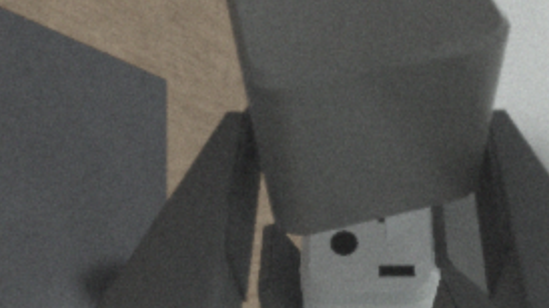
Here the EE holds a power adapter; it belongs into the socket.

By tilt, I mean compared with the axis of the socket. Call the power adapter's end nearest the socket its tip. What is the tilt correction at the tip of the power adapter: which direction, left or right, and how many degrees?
Left, 2°

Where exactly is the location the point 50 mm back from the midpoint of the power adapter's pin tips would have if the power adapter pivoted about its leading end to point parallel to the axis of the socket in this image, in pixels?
[379, 32]

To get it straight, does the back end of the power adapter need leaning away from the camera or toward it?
Toward the camera

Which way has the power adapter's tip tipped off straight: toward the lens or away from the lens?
Toward the lens, by 3°.

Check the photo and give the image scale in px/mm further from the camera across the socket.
4.2

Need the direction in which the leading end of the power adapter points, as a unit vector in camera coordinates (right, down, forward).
[0.00, 0.63, 0.77]

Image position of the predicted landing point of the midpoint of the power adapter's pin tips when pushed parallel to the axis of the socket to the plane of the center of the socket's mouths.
[365, 239]

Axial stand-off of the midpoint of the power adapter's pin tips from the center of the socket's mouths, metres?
0.011 m

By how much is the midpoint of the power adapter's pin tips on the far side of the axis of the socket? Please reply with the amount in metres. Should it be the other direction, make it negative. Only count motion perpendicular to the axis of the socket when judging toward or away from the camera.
0.001

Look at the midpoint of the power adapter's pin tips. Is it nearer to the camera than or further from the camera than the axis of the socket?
further

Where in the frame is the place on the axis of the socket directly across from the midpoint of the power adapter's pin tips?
[373, 218]

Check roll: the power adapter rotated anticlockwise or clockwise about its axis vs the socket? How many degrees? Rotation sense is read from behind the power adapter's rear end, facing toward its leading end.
anticlockwise, 15°

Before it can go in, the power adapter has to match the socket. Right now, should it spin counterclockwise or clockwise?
clockwise

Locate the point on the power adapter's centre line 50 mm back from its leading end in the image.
[364, 19]

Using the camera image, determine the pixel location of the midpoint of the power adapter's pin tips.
[366, 214]

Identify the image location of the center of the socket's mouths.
[371, 243]
